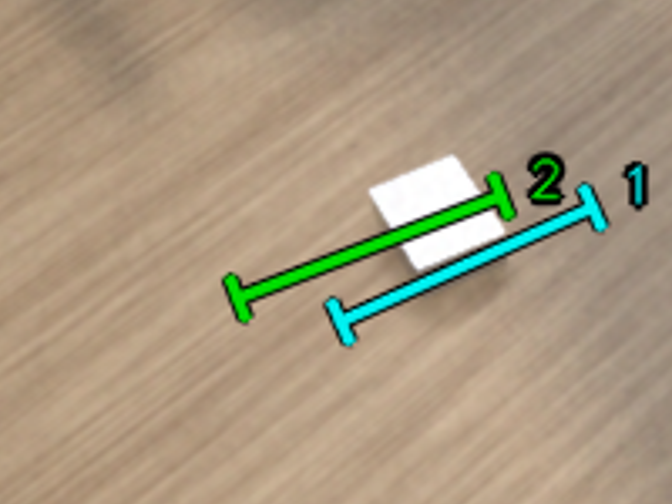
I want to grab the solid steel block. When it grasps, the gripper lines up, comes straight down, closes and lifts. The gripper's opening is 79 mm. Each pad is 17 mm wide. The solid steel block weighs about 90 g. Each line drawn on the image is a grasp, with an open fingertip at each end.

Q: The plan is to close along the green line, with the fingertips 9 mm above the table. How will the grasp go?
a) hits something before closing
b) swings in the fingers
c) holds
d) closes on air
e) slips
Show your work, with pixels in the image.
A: Open fingertips: (237, 298) and (501, 196)
Way in: clear.
The fingers overlap it by 5 mm from their tips.
Width at the pads: 26 mm
Once gripped, the pads press on it head-on.
Weight: about 90 g
Center of mass: (438, 227), 1 mm horizontally from the middle of where it's gripped
The pads can hold that.
Answer: c
